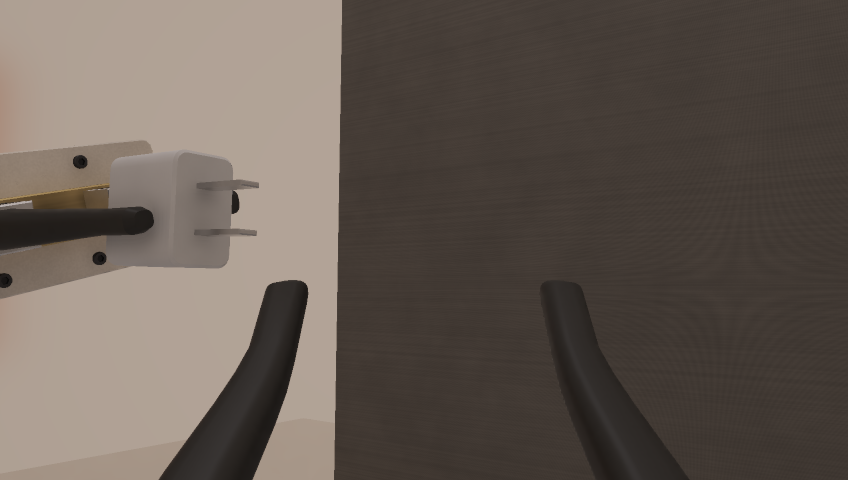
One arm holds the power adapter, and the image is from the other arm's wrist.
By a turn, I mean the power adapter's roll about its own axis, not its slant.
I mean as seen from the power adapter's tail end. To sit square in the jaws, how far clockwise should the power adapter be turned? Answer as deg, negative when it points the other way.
+15.2
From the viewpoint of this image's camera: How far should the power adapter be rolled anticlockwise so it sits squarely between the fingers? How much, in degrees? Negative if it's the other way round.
+15.2
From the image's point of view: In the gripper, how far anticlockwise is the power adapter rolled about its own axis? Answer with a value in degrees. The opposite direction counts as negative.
-15.2
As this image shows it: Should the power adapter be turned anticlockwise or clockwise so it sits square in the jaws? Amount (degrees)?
Anticlockwise, 15.2°
